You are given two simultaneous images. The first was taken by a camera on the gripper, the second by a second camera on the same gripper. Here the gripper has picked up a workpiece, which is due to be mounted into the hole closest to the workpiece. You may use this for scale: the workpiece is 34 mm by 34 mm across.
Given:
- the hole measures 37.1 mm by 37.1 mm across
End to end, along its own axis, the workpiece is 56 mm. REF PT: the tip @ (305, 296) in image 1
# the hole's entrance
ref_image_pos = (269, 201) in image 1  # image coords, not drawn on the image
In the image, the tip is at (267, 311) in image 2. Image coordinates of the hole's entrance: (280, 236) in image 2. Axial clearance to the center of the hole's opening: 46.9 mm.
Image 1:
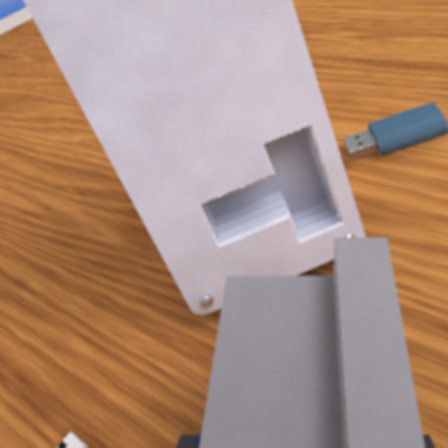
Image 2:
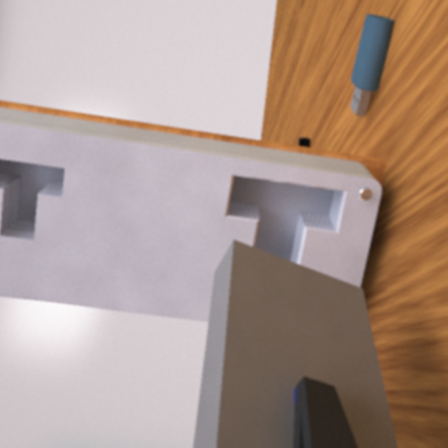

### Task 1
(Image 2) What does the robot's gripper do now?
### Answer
Tilt the workpiece's rear end 5 degrees to the right and 15 degrees toward the viewer, pivoting on its tip. Turn it 16 degrees anticlockwise, as seen from its rear end. Shift the workpiece 6.6 mm to the right and 2.2 mm away from the viewer. Then slide it straight in.
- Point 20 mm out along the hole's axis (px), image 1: (285, 243)
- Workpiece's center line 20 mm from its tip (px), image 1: (305, 378)
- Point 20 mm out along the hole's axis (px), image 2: (285, 264)
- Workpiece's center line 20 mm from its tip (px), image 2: (268, 385)
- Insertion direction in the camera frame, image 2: [-0.06, -0.21, 0.98]
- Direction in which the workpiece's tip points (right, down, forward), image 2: [0.00, -0.46, 0.89]
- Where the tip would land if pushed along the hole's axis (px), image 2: (259, 233)
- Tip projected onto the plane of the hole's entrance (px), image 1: (262, 183)
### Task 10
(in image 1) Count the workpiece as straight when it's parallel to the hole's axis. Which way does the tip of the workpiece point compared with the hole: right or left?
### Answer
Right
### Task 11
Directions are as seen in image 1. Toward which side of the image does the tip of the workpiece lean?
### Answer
Right
